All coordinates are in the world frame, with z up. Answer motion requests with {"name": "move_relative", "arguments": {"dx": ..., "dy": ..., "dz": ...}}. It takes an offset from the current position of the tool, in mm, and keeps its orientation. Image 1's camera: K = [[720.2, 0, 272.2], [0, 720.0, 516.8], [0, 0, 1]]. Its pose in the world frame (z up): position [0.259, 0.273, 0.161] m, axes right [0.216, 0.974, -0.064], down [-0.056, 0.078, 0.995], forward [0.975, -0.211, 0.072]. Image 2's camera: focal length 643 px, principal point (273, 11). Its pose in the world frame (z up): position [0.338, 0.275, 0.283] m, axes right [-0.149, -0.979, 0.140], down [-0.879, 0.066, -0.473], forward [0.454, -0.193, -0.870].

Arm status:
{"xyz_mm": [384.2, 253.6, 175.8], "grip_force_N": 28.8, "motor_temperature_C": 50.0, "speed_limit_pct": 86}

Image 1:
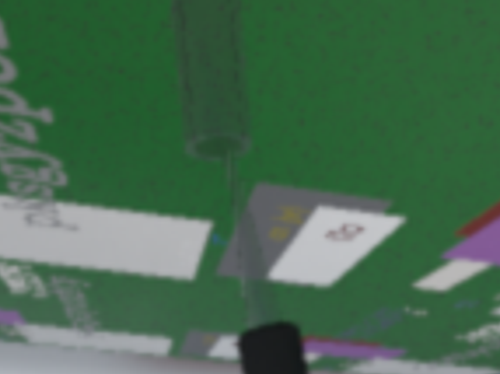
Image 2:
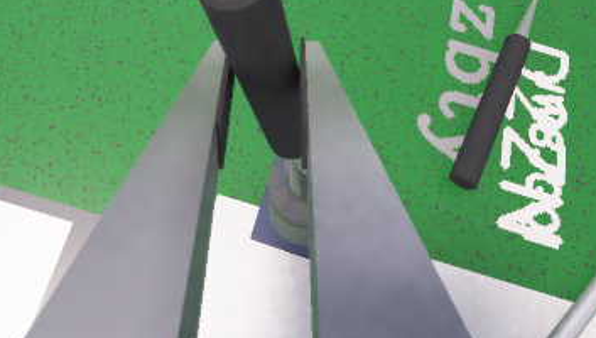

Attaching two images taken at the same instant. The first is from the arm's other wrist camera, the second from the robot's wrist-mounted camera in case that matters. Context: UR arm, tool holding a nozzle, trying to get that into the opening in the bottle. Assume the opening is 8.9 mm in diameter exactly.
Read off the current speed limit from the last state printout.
86%
